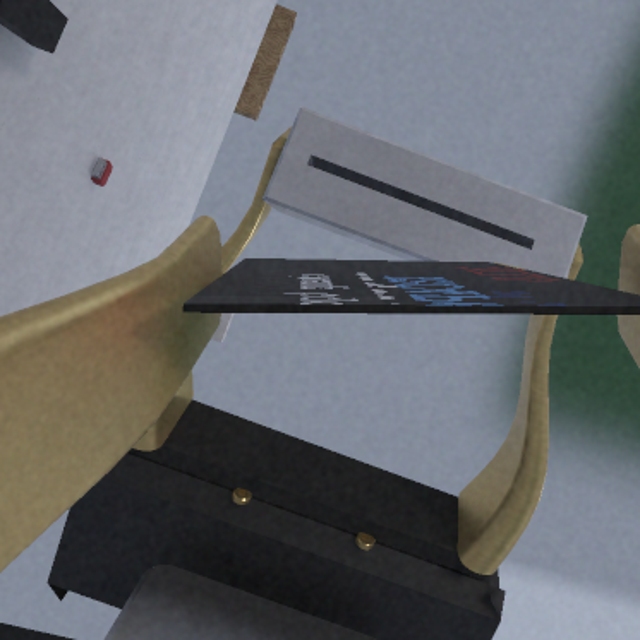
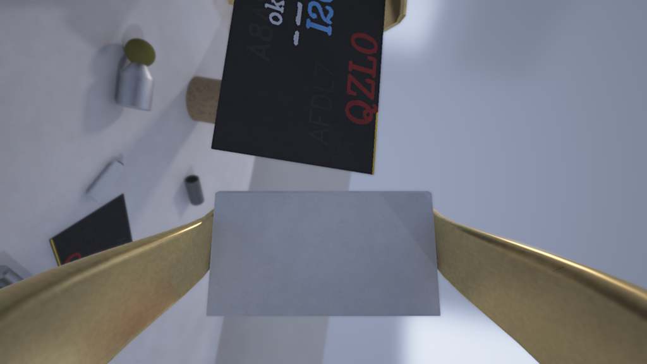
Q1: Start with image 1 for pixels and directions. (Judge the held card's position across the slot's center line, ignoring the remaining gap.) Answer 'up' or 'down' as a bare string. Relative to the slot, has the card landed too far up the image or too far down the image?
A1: down

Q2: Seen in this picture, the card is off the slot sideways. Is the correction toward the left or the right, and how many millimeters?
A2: Toward the right, 11.3 mm

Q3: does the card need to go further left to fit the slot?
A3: no

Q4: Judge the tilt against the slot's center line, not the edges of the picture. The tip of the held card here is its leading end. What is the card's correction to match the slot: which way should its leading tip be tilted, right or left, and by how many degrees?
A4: Right, 4 degrees

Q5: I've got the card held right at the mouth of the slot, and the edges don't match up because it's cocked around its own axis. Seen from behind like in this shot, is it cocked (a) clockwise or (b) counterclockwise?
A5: b

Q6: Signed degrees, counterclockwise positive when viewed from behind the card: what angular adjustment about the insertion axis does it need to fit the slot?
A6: -19

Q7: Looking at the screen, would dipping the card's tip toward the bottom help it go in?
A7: Yes

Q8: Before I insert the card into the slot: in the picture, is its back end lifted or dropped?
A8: Dropped

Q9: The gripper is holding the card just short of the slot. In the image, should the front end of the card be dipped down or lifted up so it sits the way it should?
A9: down
